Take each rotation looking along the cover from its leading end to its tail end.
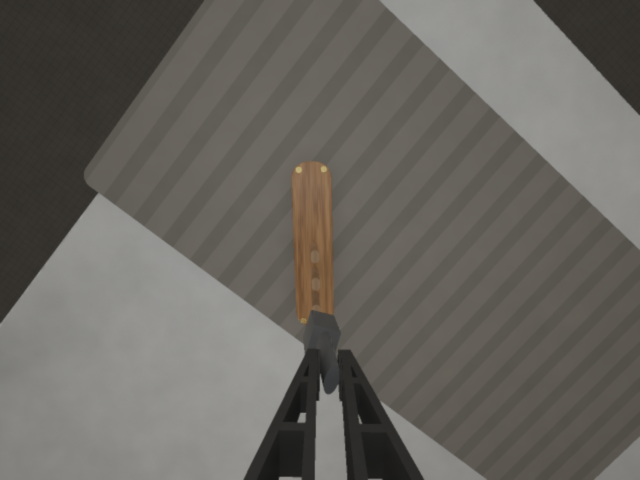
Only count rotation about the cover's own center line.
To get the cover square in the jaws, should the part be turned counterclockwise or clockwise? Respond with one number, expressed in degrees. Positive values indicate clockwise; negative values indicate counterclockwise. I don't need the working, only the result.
15
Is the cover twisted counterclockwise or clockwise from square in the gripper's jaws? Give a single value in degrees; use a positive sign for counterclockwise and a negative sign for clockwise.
15
